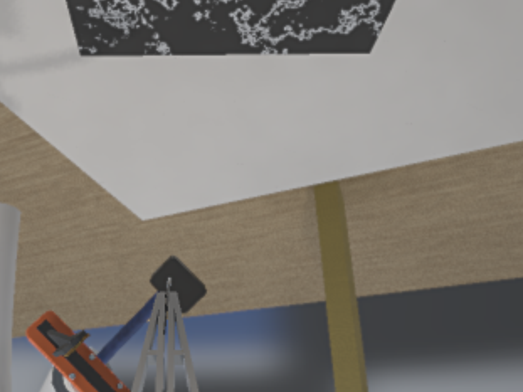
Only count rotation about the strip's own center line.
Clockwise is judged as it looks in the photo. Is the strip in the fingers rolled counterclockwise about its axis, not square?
no
